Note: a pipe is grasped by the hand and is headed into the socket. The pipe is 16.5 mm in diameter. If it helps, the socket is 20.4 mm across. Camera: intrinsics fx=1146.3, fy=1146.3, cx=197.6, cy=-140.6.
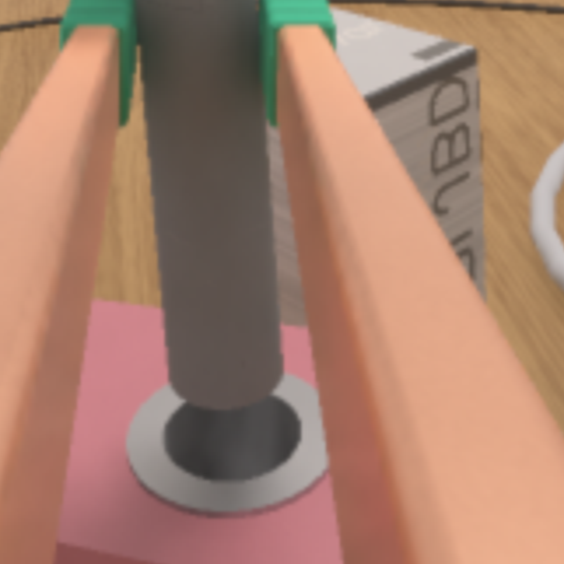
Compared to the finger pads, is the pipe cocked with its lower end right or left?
Right
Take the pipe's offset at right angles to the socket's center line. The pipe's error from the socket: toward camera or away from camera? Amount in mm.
Toward camera, 3 mm.
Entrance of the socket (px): (232, 431)
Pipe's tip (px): (225, 371)
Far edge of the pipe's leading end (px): (223, 336)
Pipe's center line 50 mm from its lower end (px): (198, 37)
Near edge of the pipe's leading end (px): (229, 409)
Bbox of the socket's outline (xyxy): [162, 386, 301, 481]
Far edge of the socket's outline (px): (228, 387)
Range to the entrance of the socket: 18.7 cm
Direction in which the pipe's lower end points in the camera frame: [0.08, 0.98, 0.19]
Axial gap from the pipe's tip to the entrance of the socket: 12 mm
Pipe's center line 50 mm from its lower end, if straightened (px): (198, 37)
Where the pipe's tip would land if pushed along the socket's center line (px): (231, 443)
